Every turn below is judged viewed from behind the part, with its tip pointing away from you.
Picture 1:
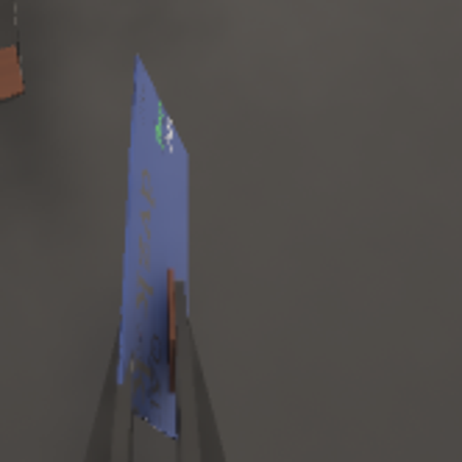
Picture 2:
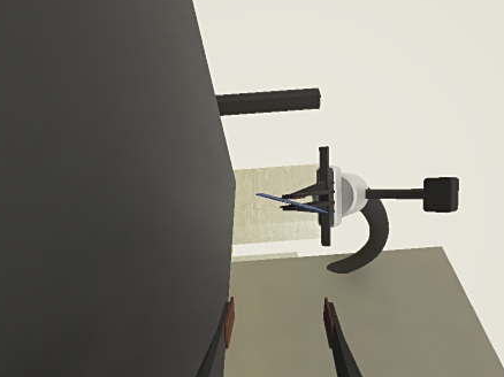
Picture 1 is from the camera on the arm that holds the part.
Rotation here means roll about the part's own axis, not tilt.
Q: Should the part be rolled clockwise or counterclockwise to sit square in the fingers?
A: Clockwise
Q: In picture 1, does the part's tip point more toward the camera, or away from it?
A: Away
